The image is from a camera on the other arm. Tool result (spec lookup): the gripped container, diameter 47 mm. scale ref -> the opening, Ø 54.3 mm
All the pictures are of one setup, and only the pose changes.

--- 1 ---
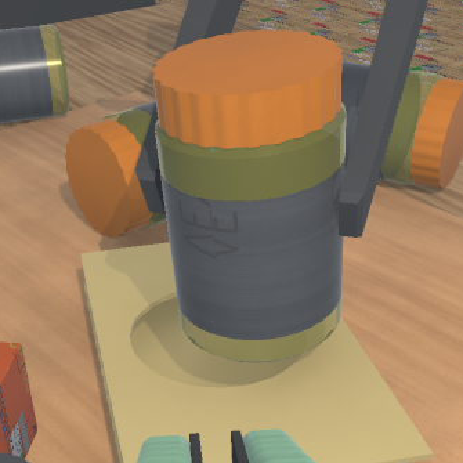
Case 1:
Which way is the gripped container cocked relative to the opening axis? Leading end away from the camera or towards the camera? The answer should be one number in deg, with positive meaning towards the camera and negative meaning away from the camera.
-2
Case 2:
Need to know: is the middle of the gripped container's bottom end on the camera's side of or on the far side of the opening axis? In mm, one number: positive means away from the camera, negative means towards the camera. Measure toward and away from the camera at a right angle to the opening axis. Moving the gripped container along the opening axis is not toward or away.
-3.8
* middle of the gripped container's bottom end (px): (259, 316)
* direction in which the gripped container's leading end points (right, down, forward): [0.12, 0.77, 0.62]

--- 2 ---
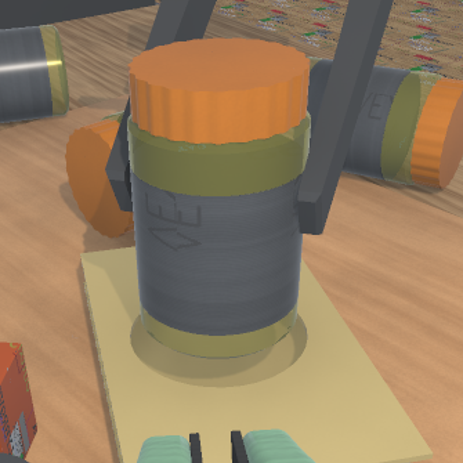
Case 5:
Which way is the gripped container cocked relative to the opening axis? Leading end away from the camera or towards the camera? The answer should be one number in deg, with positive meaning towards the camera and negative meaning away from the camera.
0
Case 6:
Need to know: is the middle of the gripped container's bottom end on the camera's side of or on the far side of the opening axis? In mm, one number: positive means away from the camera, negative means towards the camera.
0.0
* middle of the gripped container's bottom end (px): (218, 316)
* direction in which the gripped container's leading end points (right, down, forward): [0.04, 0.80, 0.60]

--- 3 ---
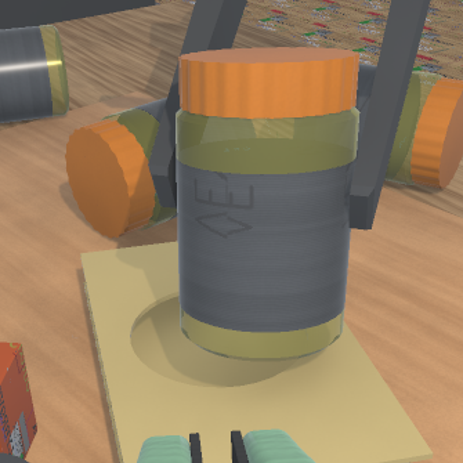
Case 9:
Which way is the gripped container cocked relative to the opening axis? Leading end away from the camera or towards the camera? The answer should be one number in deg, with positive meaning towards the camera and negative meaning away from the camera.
11
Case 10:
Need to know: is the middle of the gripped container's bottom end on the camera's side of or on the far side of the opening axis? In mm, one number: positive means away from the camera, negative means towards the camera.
-8.7
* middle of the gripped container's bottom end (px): (260, 329)
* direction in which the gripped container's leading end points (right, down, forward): [0.03, 0.90, 0.44]

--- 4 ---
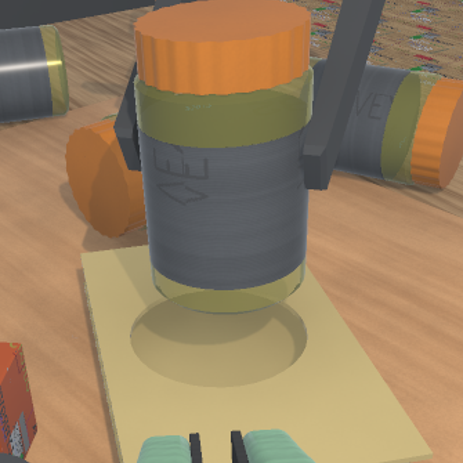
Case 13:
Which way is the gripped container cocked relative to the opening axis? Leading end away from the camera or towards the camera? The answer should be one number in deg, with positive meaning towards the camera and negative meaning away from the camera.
0
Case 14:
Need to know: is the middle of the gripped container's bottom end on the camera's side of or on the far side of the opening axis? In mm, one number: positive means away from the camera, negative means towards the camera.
10.9
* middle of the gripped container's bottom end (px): (227, 276)
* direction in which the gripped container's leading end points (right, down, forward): [0.07, 0.80, 0.59]

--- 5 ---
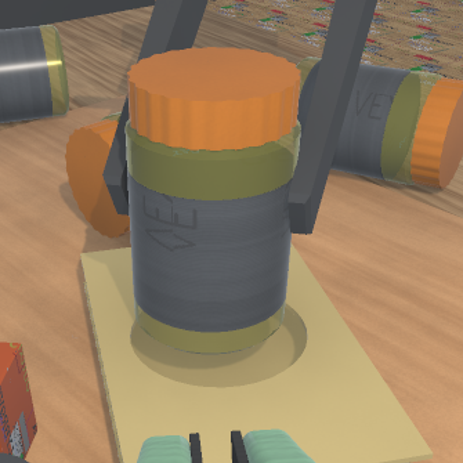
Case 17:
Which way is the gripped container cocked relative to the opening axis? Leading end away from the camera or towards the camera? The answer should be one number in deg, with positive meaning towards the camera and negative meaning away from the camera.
0
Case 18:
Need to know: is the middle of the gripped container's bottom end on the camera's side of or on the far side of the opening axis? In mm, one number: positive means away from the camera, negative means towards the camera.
8.6
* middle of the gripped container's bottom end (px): (209, 313)
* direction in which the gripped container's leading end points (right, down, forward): [0.02, 0.79, 0.61]

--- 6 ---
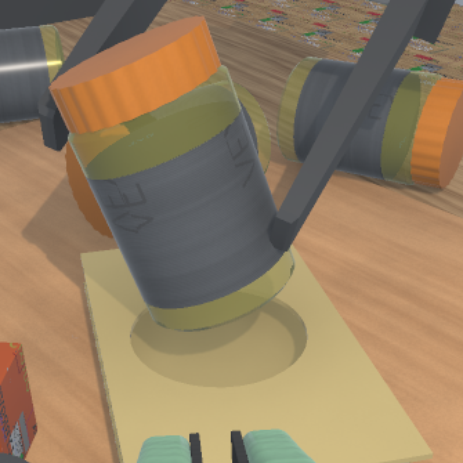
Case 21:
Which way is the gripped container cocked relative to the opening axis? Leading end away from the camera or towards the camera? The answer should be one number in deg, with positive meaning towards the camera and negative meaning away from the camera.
5
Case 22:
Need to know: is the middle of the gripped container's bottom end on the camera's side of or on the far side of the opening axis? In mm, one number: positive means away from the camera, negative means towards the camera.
8.1
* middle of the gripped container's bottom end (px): (223, 291)
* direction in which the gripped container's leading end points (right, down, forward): [0.38, 0.80, 0.47]

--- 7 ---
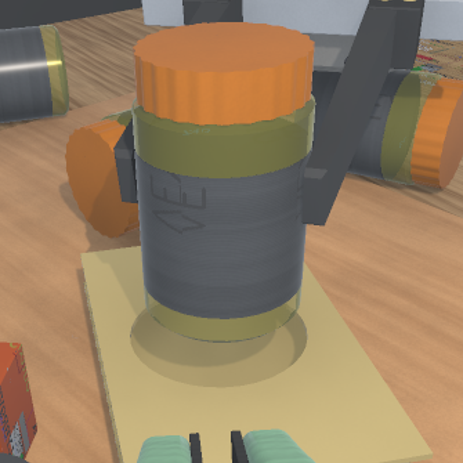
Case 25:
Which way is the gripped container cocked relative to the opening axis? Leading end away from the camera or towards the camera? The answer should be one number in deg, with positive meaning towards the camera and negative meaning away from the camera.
0
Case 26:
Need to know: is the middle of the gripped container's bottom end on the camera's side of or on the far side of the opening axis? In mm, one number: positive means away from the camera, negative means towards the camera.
3.4
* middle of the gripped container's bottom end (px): (222, 301)
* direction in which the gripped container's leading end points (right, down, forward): [0.04, 0.80, 0.60]
